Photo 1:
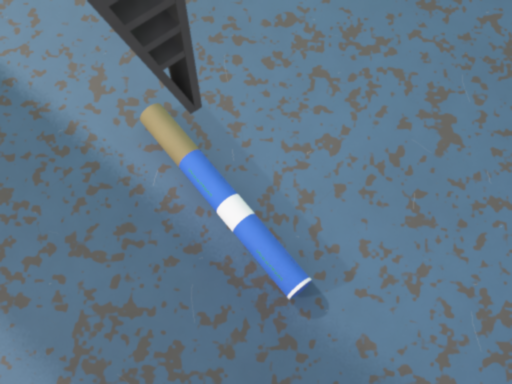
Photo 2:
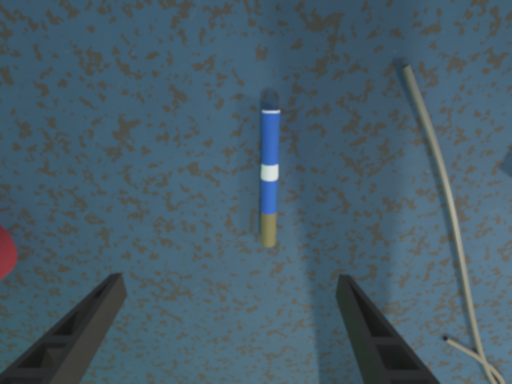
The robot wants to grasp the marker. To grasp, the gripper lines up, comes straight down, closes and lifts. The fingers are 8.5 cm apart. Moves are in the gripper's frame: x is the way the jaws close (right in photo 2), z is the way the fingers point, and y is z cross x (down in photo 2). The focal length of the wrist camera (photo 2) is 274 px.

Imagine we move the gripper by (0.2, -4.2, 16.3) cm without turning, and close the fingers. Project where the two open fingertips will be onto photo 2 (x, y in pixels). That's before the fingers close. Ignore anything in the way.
(198, 111) and (295, 111)

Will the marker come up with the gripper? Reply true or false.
true

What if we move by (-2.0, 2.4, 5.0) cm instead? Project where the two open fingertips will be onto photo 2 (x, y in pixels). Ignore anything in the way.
(135, 253) and (276, 254)
